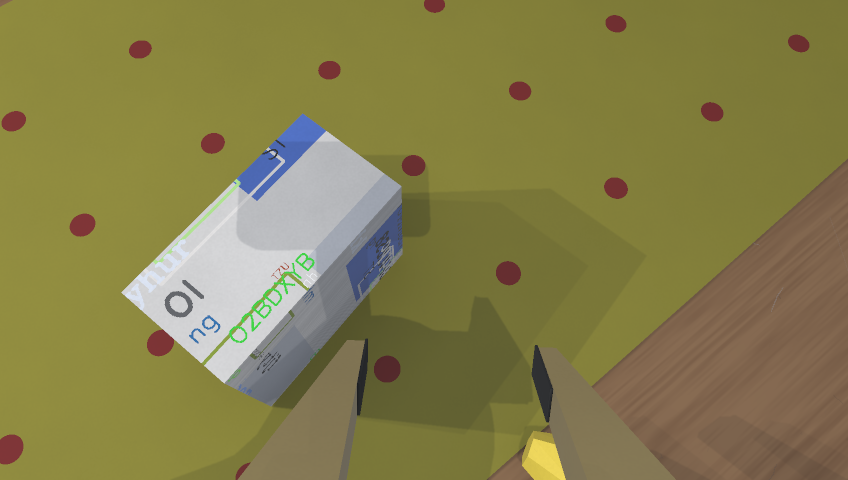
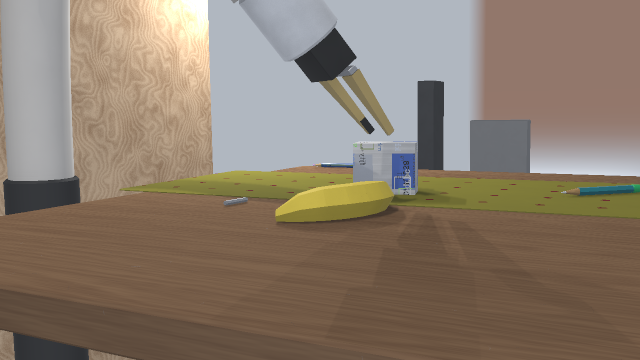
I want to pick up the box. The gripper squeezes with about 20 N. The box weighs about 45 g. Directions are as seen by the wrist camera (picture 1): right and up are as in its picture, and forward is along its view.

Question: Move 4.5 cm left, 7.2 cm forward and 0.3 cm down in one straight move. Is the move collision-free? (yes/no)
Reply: no

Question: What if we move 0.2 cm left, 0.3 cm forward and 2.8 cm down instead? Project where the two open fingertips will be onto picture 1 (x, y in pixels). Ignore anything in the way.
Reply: (360, 463) and (522, 469)

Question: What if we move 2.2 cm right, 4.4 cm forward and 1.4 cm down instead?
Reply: (448, 371) and (576, 376)

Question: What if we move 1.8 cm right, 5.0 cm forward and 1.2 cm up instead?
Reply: (437, 288) and (561, 293)

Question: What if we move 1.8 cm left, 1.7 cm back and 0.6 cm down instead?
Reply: (279, 395) and (465, 402)

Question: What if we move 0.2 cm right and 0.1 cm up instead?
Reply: (377, 348) and (543, 354)

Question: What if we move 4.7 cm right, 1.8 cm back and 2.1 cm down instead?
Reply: (575, 463) and (761, 470)

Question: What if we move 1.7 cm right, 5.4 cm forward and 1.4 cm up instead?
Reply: (432, 282) and (554, 287)

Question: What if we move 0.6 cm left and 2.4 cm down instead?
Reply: (345, 450) and (510, 456)
